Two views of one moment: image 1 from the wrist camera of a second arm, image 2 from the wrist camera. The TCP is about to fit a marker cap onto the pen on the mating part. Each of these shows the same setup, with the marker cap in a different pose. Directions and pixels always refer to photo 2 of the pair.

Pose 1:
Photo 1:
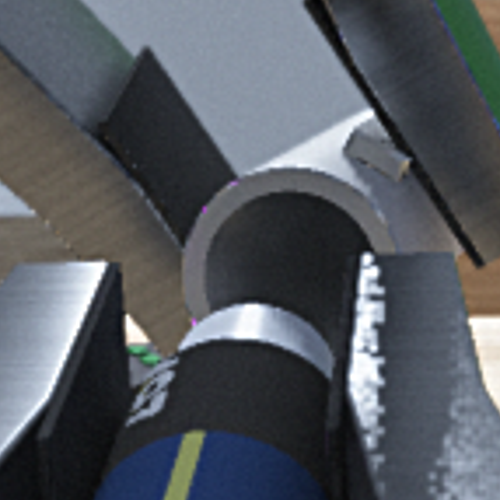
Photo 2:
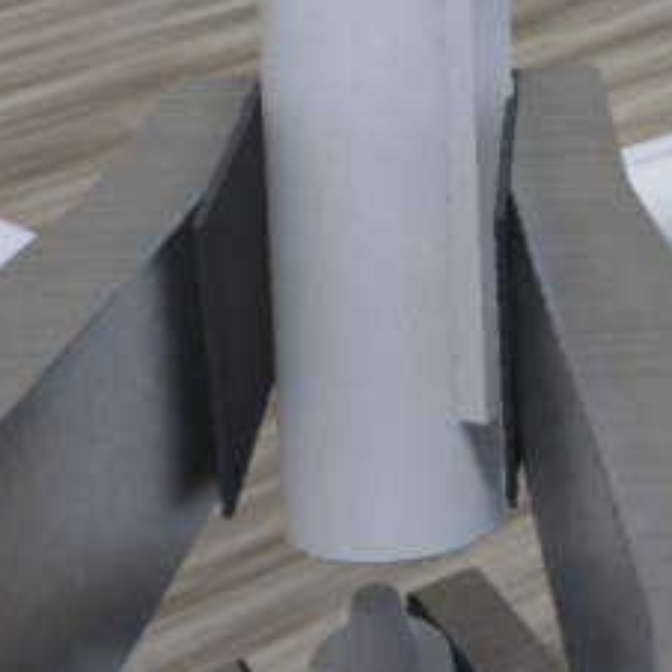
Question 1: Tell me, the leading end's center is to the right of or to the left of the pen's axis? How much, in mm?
right, 2.1 mm

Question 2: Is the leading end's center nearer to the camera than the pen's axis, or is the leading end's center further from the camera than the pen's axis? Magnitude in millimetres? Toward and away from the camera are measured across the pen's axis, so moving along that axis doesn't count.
nearer, 1.3 mm

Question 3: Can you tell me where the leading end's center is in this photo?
x=394, y=520

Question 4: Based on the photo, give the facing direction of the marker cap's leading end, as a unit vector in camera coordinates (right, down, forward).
[0.03, 1.00, 0.10]

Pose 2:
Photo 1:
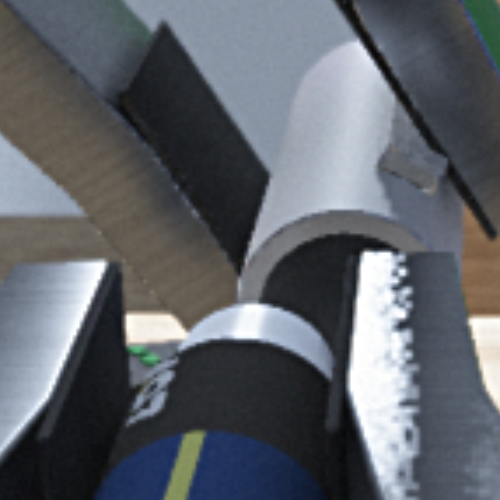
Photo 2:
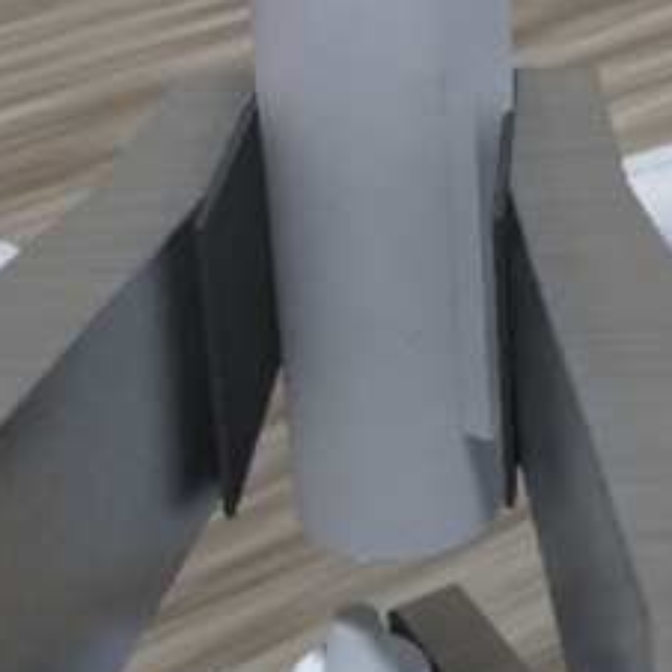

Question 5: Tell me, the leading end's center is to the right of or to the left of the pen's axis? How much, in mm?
right, 4.8 mm

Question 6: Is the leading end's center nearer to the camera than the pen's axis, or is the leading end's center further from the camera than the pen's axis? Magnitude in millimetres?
further, 3.5 mm

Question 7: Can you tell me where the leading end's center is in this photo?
x=402, y=498

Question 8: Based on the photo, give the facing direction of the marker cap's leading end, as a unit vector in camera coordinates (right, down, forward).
[0.01, 0.94, 0.33]

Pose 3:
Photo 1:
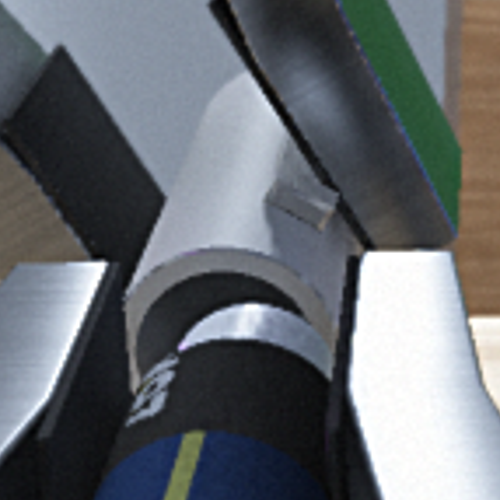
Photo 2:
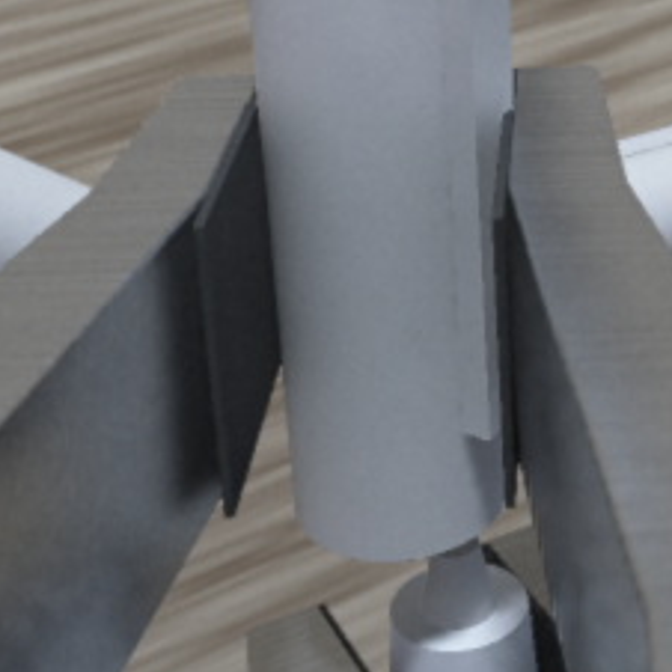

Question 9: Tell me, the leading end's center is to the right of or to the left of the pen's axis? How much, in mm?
left, 4.4 mm

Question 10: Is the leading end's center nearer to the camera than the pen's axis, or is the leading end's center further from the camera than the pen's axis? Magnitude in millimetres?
further, 1.2 mm

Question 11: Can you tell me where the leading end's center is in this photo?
x=402, y=498

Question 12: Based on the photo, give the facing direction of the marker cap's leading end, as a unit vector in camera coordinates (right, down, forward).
[0.01, 0.94, 0.33]
